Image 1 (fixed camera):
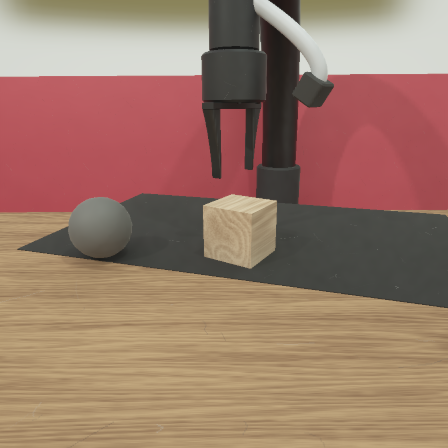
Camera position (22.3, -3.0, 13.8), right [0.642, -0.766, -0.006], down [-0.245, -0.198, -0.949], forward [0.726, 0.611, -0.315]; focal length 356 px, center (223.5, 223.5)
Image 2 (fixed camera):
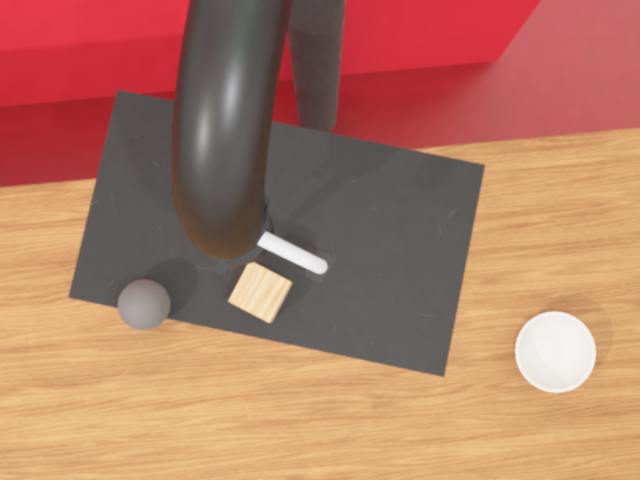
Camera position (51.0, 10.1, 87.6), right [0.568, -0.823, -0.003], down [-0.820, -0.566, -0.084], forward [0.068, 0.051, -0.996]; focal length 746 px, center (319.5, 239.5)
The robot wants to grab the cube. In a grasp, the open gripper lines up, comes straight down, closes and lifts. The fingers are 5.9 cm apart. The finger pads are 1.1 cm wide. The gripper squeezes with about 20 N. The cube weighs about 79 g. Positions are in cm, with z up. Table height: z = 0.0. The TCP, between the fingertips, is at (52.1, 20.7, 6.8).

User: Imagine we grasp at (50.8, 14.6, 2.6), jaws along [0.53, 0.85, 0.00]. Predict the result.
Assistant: It slips out as the fingers close.
